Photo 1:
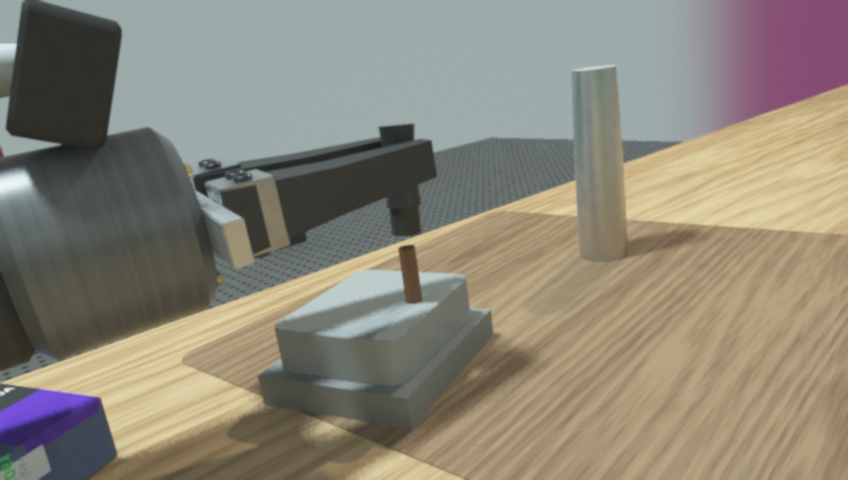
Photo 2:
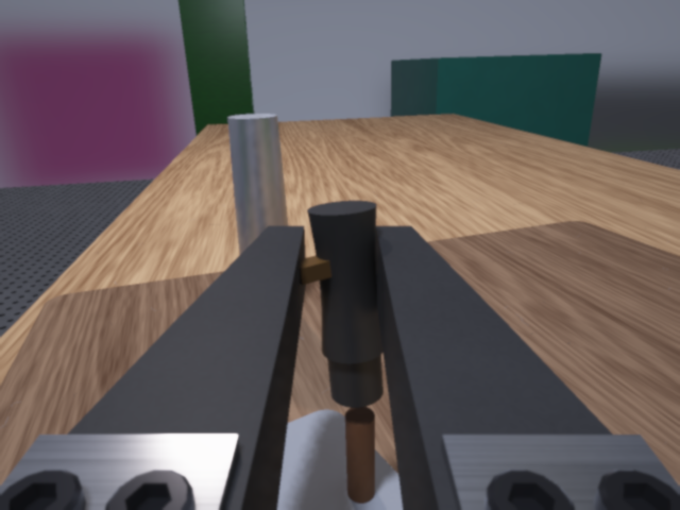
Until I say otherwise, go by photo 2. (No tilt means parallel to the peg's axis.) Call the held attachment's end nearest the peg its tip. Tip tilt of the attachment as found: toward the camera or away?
As found, the tip is tilted 5° toward the camera.

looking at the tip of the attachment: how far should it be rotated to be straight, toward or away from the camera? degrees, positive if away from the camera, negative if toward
+5°

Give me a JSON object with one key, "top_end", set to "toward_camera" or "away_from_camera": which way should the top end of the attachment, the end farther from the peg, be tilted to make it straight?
{"top_end": "toward_camera"}

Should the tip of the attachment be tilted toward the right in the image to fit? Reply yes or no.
no

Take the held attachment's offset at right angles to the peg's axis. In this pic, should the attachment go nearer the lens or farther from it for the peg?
Nearer

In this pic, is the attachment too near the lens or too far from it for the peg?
Too far

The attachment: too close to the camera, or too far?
Too far
